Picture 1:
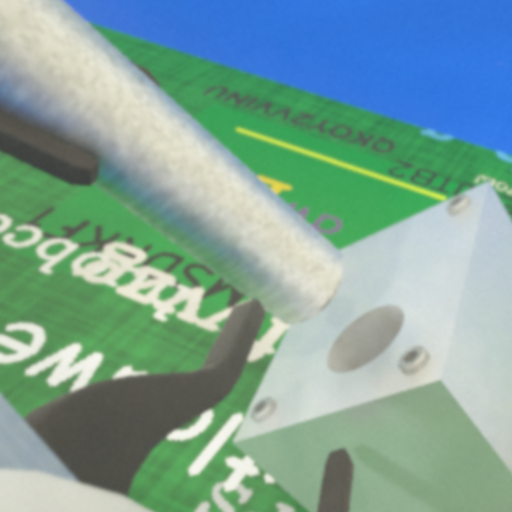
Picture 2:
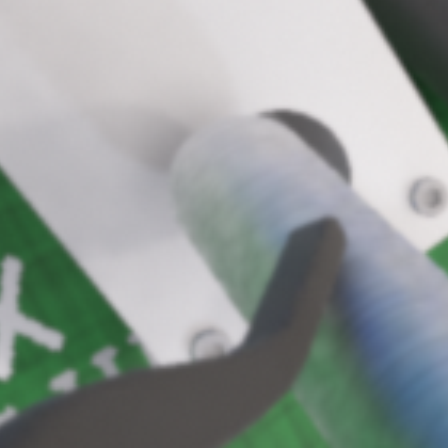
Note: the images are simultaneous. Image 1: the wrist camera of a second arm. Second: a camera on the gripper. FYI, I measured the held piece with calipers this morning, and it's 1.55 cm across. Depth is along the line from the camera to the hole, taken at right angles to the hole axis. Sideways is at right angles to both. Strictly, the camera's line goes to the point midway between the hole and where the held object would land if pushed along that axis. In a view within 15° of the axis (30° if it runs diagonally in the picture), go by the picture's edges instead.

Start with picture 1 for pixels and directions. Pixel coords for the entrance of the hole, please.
[364, 337]
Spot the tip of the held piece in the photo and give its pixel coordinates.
[315, 290]
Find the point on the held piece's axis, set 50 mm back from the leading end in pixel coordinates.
[31, 58]
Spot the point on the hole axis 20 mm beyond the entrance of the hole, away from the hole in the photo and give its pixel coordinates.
[290, 247]
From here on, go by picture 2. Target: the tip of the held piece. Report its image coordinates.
[238, 182]
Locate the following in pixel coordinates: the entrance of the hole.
[284, 179]
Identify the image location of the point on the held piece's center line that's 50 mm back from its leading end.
[424, 396]
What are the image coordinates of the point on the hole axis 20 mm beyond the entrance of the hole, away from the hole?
[327, 201]
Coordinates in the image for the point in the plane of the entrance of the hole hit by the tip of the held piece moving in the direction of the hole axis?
[223, 172]
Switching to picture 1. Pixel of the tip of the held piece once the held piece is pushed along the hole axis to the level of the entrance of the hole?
[347, 329]
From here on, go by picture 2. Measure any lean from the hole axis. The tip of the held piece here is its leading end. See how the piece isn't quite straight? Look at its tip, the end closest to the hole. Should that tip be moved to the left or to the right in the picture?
Right
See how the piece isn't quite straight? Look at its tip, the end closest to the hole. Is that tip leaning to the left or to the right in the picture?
Left
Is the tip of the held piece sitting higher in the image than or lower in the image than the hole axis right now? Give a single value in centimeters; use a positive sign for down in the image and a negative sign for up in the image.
-0.11
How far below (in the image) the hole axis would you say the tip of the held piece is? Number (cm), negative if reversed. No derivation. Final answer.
-0.11
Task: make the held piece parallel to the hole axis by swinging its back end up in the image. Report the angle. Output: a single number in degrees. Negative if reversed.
12
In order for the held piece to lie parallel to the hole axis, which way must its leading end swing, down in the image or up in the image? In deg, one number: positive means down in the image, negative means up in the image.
12
